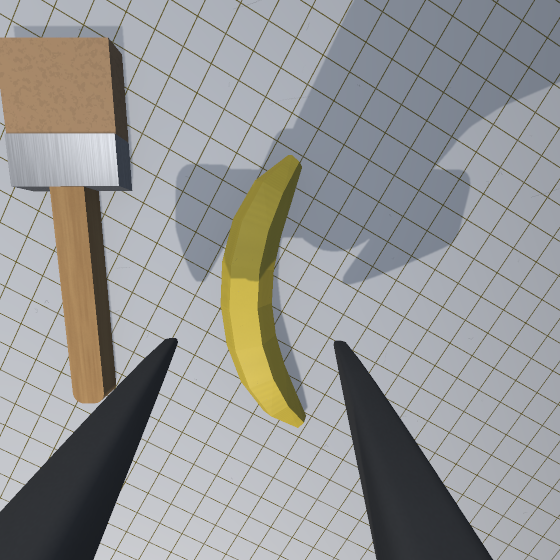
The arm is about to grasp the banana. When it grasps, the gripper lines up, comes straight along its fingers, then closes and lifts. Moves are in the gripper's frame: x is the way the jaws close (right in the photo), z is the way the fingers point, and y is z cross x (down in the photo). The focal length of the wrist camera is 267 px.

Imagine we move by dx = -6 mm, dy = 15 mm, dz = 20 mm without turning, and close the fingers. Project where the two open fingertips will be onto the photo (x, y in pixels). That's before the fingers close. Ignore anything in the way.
(183, 333) and (315, 335)

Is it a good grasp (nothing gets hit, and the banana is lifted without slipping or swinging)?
Yes.

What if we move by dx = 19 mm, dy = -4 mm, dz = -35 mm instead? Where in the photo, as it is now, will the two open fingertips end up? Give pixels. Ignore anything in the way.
(196, 402) and (400, 405)

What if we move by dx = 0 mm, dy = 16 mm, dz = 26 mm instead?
(196, 328) and (323, 330)
